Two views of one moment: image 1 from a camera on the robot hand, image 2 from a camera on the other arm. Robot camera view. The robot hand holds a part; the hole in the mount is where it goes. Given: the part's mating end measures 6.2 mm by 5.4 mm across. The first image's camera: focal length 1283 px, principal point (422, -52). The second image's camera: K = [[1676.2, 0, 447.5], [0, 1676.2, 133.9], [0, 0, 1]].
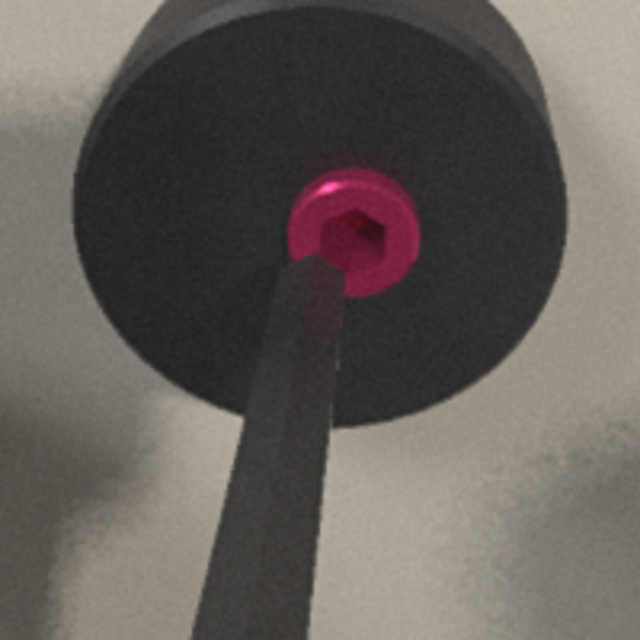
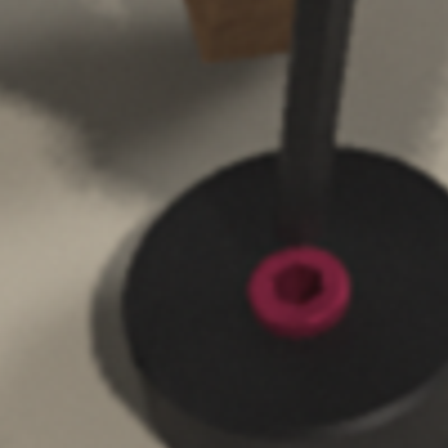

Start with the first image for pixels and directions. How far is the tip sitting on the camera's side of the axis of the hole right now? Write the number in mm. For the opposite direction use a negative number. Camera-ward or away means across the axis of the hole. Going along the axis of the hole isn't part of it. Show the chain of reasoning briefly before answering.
The first image: tip at (312, 286), hole at (353, 242)
The second image: tip at (296, 230), hole at (297, 284)
Let g be the gap along the axis, d the offset away from the first image's camera, and s the offset to the right in the first image
s ≈ -3.0 mm
In the first image it looks 3.8 mm out along the axis: 0.51 g + 0.86 d + 0.02 s = 3.8
In the second image it looks 0.9 mm across the axis (right is positive): -0.84 d - 0.54 s = 0.9
Solving: g = 6.1 mm, d = 0.9 mm
=> -0.9

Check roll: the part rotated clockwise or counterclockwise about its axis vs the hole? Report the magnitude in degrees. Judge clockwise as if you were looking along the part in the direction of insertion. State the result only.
0°

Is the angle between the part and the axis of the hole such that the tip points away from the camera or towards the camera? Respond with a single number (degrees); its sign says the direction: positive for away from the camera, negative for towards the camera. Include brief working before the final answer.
If it were straight, the part would be seen about 33° from end-on
It's seen about 22° from end-on
Its tail end leans 33 - 22 = 11° towards the camera, so its tip points away from the camera
=> +11

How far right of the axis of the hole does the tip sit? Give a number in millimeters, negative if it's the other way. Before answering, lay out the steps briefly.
Tip at (312, 286), hole at (353, 242)
Gap along the axis ≈ 6.1 mm
Pushed straight in, it lands at (317, 247)
Its miss has a component of 34.9 px left
Scale that way ≈ 11.55 px/mm
Offset = 34.9 / 11.55 = 3.0 mm
=> -3.0
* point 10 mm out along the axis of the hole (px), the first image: (347, 308)
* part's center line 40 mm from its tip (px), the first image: (260, 590)
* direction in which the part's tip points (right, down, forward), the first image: [-0.02, -0.13, 0.99]
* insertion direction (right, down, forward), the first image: [-0.01, -0.31, 0.95]
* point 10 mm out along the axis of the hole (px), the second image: (288, 229)
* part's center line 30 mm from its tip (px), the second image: (317, 56)
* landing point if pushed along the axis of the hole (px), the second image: (301, 262)
